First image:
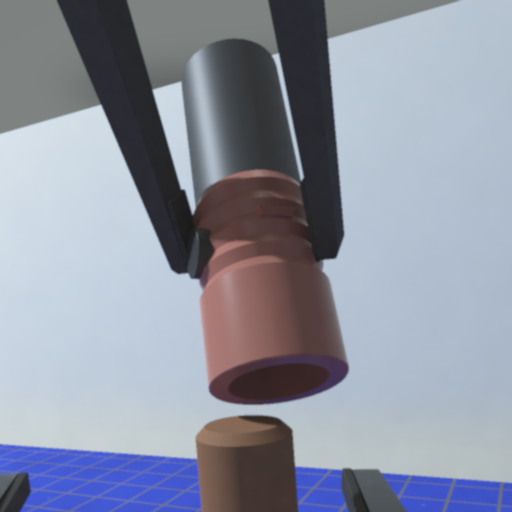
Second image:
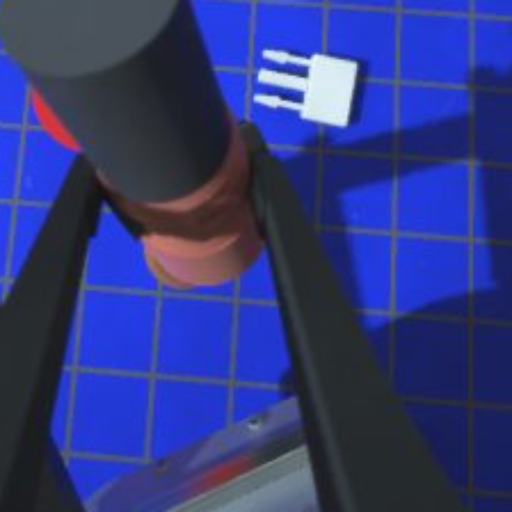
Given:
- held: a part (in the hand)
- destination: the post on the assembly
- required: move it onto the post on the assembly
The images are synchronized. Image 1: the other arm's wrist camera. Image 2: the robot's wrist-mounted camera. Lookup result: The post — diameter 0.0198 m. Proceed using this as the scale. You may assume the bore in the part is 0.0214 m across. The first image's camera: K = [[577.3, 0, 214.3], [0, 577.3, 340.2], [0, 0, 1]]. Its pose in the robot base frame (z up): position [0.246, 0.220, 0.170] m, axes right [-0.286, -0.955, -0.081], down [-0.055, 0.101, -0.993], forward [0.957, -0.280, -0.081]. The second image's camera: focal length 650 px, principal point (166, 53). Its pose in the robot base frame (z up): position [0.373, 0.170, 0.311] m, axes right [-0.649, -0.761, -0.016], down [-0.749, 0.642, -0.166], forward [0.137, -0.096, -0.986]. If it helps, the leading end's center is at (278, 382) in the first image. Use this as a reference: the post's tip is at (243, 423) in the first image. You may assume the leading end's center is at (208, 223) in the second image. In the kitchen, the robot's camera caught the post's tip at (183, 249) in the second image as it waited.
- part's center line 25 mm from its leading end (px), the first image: (261, 279)
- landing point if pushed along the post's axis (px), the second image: (206, 220)
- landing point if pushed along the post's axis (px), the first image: (281, 416)
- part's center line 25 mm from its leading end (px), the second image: (185, 181)
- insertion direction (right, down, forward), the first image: [0.08, 0.99, 0.08]
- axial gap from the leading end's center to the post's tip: 7.1 mm
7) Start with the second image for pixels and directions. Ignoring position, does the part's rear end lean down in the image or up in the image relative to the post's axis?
up
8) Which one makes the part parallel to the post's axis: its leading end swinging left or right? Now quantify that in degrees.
13.1° left
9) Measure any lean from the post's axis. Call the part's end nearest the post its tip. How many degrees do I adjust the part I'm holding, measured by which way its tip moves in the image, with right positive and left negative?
-13.1°
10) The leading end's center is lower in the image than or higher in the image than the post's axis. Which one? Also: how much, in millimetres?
7.0 mm higher
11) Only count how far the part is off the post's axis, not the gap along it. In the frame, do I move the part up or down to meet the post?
down
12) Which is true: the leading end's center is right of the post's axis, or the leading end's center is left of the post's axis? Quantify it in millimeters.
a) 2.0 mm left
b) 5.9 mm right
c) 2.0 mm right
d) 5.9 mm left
b
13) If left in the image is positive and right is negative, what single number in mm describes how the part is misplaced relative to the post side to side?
-5.9 mm
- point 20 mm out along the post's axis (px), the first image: (235, 325)
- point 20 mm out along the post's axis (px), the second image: (184, 261)
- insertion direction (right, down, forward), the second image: [0.02, 0.17, 0.99]
